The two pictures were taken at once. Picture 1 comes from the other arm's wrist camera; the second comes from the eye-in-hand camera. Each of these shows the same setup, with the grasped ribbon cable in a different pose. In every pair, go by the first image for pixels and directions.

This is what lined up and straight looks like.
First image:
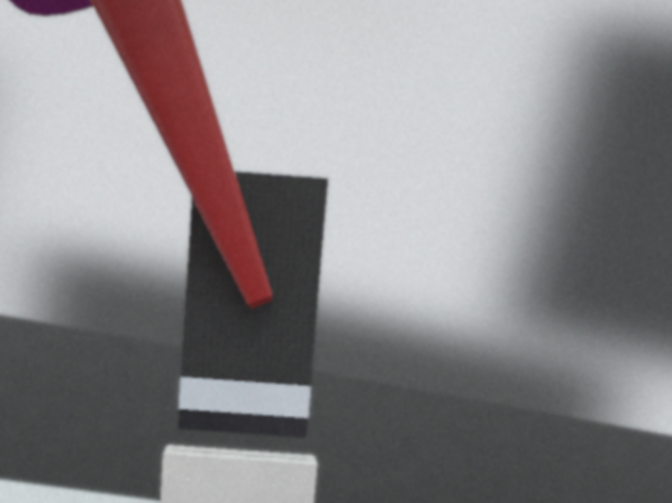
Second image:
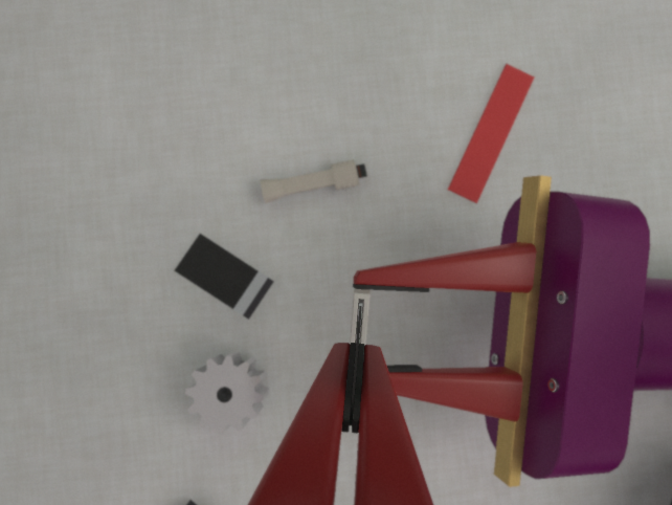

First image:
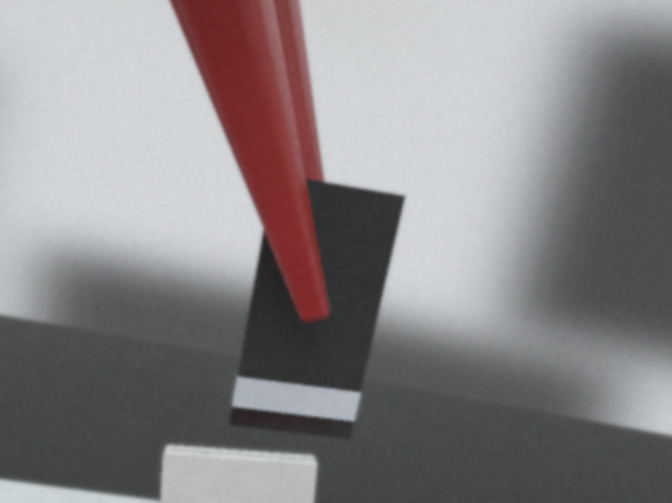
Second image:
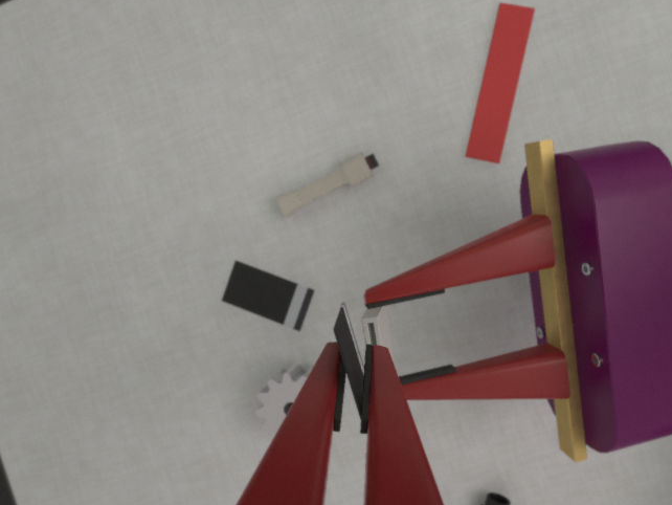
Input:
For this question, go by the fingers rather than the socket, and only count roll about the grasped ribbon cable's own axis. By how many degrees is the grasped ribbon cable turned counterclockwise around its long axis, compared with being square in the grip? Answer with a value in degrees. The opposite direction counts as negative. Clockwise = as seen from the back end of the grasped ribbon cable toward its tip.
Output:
21.5
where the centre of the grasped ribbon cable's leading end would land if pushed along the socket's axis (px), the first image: (288, 449)

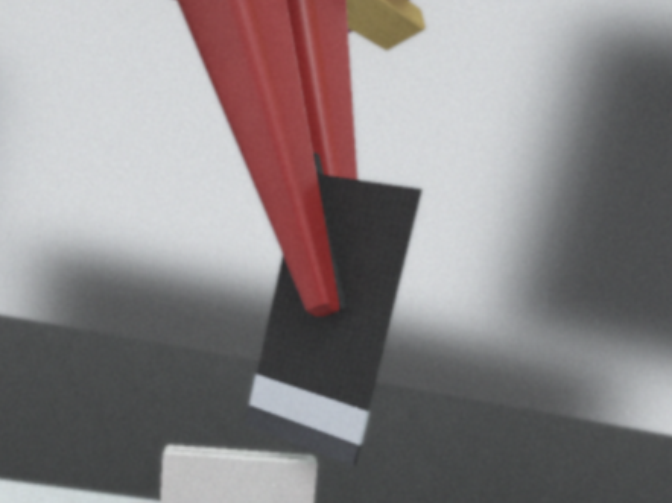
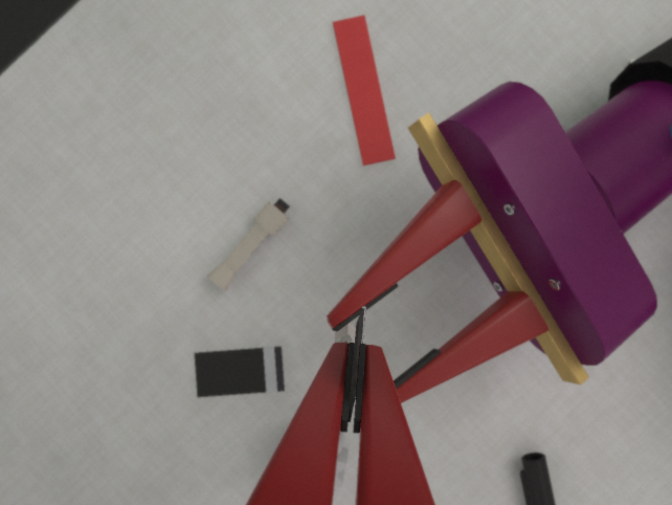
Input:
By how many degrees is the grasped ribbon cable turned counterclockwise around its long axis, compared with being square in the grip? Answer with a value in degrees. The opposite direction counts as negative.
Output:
-0.1
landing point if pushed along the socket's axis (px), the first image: (296, 465)

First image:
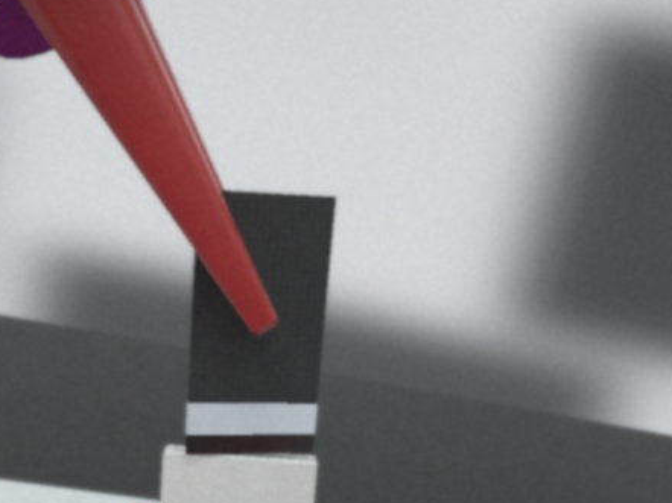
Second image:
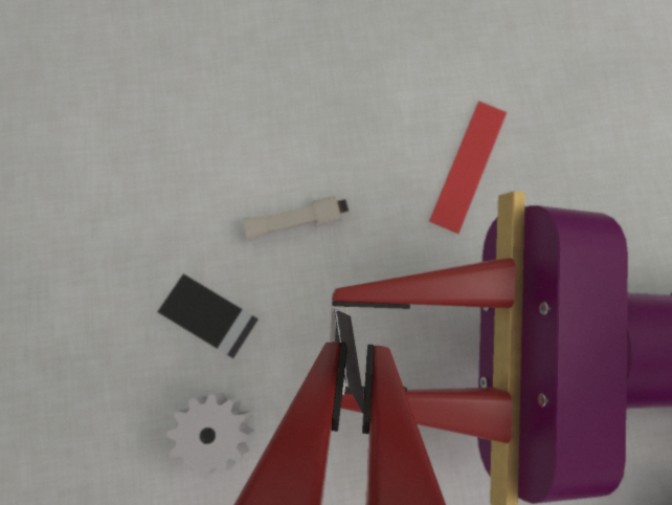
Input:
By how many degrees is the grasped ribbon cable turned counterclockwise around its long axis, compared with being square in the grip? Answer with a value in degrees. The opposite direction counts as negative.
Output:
14.0
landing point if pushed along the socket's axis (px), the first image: (249, 455)

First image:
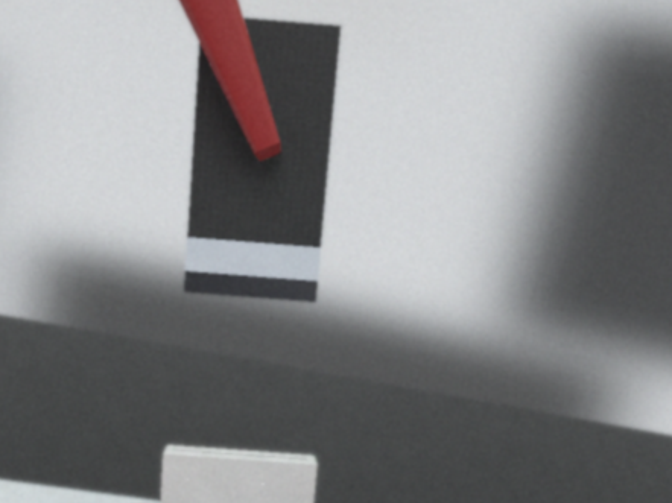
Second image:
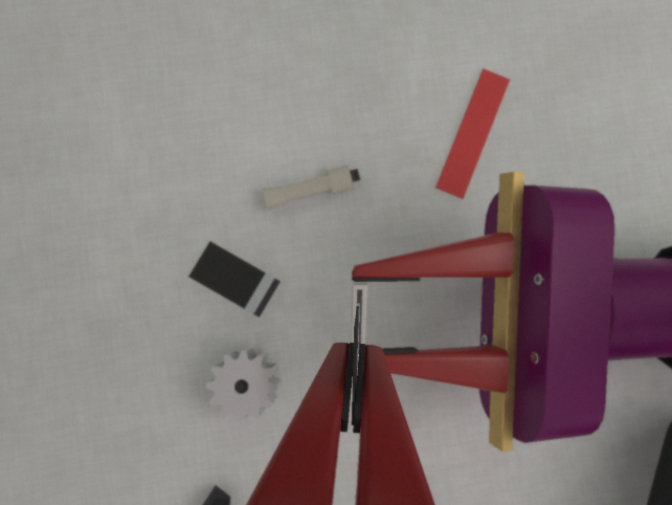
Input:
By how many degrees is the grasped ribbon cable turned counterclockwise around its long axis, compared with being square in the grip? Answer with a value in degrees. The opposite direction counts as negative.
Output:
3.2
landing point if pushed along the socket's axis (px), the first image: (238, 453)
